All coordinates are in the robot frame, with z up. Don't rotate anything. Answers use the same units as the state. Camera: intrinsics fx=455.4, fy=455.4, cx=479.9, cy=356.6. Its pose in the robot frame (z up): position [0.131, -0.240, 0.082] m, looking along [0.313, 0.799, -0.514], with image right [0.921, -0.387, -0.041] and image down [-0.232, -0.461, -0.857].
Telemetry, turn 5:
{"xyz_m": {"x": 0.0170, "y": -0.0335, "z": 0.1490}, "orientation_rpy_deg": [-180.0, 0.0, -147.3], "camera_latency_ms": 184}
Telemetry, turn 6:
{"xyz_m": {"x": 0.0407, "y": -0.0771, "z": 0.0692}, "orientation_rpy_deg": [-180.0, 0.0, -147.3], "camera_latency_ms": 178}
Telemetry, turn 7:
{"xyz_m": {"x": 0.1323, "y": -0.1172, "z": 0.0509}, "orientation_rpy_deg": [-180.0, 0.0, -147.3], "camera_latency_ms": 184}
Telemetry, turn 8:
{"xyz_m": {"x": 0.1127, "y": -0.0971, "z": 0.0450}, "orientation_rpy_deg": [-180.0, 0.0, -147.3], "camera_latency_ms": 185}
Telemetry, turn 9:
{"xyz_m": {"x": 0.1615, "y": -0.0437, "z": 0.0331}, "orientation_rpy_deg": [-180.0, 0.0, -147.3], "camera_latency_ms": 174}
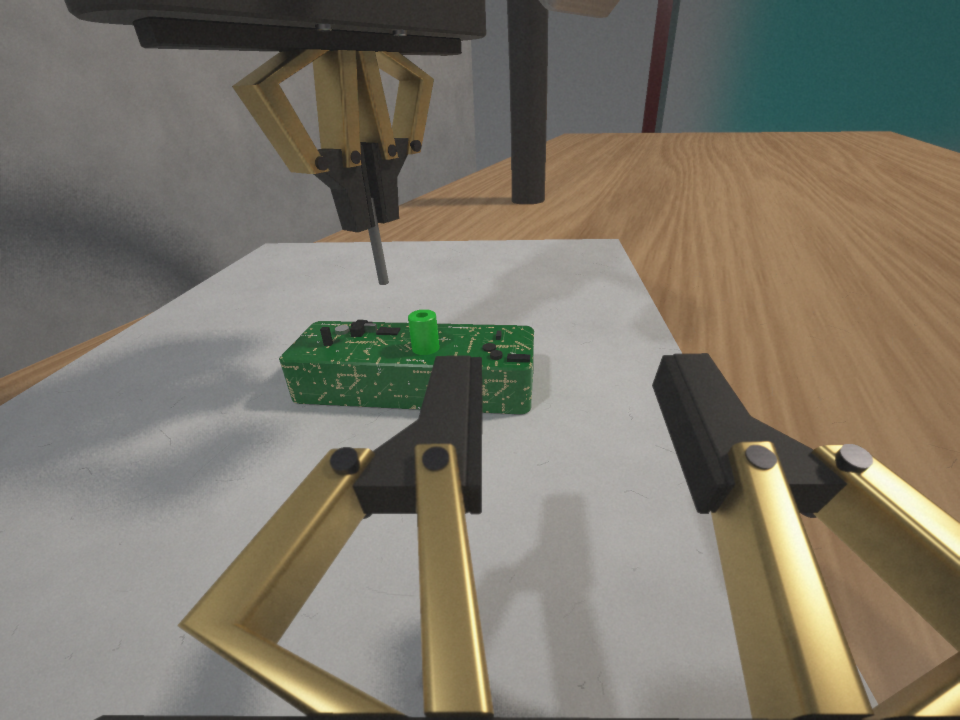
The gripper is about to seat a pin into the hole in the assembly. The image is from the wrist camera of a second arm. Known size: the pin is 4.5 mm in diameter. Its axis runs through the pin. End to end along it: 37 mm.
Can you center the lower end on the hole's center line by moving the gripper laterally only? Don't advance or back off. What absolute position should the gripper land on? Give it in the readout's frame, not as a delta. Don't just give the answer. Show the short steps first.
Now at {"x": 0.1615, "y": -0.0437, "z": 0.0331}
Move by {"x": 0.0111, "y": -0.0186, "z": 0.0000}
x: 0.1615 + 0.0111 = 0.1726
y: -0.0437 - 0.0186 = -0.0623
z: 0.0331 + 0.0000 = 0.0331
Answer: {"x": 0.1726, "y": -0.0623, "z": 0.0331}
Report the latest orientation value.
[-180.0, 0.0, -147.3]
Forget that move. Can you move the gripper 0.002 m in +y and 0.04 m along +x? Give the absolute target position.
{"x": 0.2015, "y": -0.0417, "z": 0.0331}
